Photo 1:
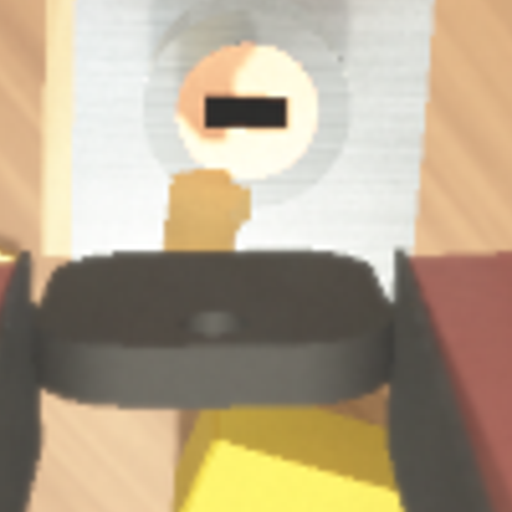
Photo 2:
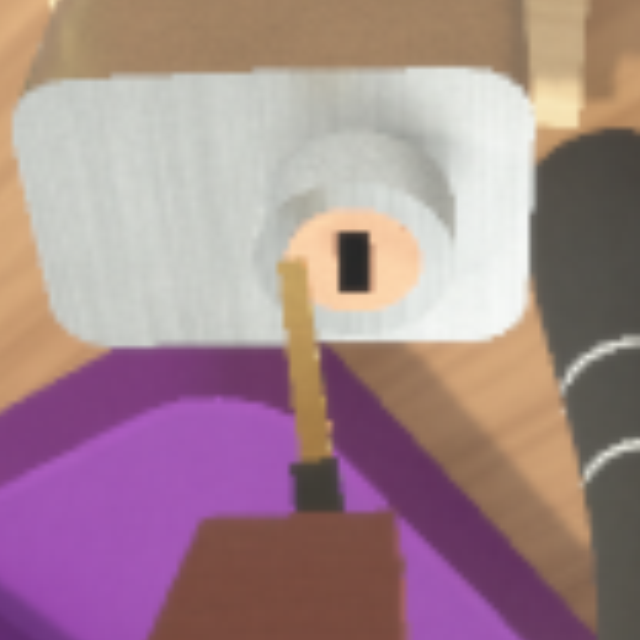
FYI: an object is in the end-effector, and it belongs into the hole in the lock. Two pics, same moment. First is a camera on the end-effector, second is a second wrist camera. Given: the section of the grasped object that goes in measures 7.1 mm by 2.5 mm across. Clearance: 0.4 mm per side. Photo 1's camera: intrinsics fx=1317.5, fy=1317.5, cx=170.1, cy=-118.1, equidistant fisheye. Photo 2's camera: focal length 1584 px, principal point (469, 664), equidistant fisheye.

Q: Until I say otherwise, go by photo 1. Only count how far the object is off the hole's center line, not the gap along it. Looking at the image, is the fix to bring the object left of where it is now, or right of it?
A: The fix is to bring it right.
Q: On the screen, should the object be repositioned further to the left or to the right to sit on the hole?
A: It should be repositioned further to the right.
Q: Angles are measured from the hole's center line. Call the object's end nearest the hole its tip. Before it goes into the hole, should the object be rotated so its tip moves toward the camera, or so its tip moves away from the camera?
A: It should be rotated so its tip moves toward the camera.
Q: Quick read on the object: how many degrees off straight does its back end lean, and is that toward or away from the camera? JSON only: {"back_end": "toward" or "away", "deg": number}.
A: {"back_end": "toward", "deg": 8}
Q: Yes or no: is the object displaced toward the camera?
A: No
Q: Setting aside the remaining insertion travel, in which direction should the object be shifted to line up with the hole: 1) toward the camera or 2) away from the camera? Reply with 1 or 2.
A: 1
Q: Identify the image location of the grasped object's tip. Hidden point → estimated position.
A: (212, 181)
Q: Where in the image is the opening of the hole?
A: (247, 112)
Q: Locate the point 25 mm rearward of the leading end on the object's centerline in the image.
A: (212, 249)
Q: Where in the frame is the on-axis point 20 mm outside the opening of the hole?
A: (252, 185)
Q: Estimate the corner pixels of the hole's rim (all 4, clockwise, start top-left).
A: (205, 93), (290, 96), (288, 130), (203, 127)
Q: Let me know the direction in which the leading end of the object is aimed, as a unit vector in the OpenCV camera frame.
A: [0.03, 0.02, 1.00]
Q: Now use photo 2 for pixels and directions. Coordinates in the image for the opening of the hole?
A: (354, 261)
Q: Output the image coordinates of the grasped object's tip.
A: (293, 267)
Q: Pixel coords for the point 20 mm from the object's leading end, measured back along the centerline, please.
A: (311, 414)
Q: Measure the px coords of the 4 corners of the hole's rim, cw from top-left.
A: (335, 230), (370, 229), (373, 292), (339, 292)
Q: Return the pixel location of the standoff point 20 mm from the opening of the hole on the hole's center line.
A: (345, 404)
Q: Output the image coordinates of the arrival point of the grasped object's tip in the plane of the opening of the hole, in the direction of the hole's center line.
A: (296, 238)
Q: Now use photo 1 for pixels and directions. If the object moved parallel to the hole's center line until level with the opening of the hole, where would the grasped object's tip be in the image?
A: (212, 165)
